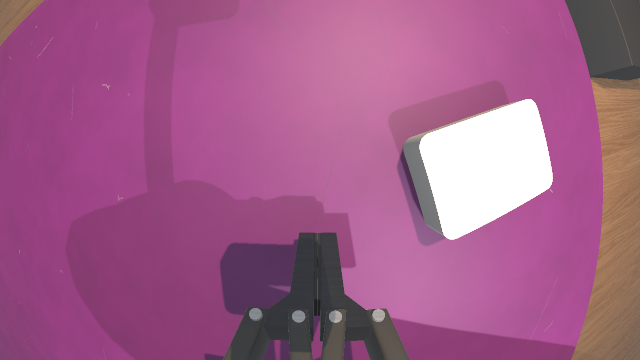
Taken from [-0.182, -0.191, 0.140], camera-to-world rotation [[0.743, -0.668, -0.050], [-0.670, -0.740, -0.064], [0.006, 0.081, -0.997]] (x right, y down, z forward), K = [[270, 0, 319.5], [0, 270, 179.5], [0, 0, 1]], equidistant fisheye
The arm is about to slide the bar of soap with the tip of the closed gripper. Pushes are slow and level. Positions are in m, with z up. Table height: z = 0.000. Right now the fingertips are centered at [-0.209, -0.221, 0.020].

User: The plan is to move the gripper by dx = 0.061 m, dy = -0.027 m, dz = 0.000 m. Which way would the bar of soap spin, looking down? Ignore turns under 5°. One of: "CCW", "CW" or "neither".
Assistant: neither

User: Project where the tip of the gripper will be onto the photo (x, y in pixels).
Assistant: [447, 198]

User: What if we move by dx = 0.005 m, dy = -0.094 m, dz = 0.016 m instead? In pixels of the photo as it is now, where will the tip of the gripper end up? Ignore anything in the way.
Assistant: [442, 359]
